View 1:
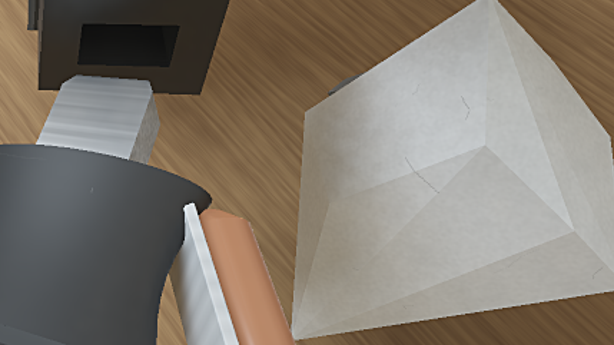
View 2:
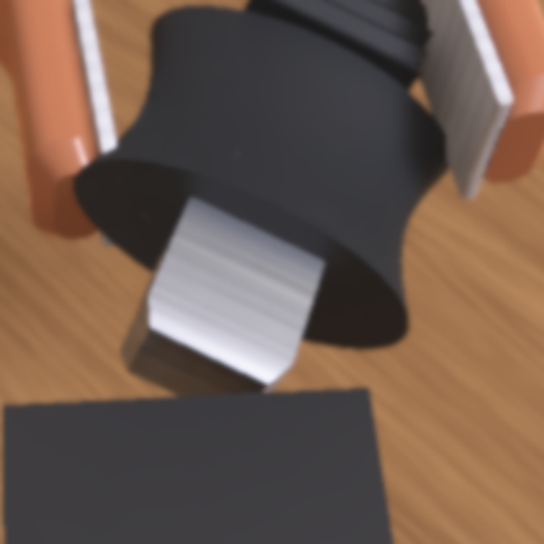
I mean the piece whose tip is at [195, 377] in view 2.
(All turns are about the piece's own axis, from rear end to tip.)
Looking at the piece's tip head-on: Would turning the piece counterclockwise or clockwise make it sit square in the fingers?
Counterclockwise
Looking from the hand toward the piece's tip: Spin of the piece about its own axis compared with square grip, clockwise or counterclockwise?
Counterclockwise
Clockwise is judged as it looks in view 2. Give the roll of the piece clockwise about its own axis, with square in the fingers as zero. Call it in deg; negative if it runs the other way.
21
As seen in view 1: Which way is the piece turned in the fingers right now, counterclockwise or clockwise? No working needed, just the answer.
Counterclockwise
